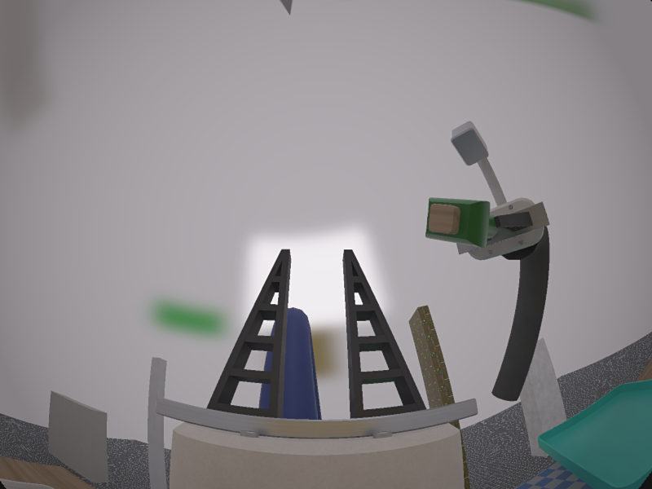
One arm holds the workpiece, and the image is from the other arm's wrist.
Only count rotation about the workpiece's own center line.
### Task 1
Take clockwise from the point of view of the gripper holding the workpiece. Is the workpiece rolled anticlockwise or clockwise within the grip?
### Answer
Anticlockwise
